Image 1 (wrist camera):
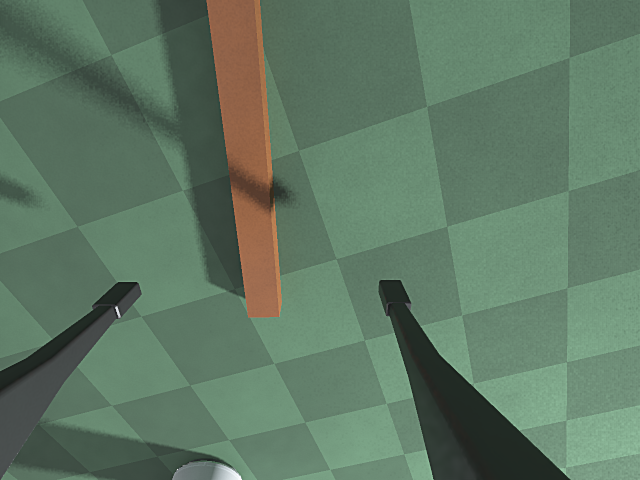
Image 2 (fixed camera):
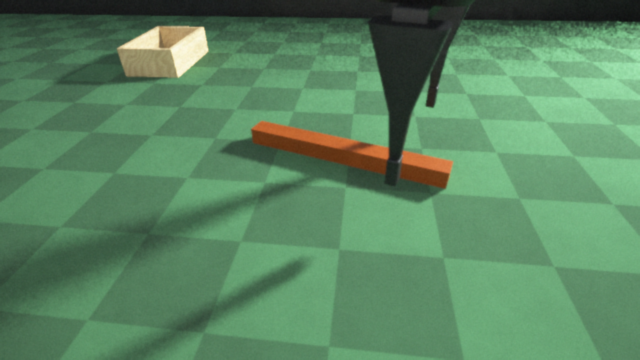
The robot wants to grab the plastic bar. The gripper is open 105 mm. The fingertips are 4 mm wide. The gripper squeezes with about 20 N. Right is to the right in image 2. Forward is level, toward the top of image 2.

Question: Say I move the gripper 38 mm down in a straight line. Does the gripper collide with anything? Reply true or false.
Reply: true
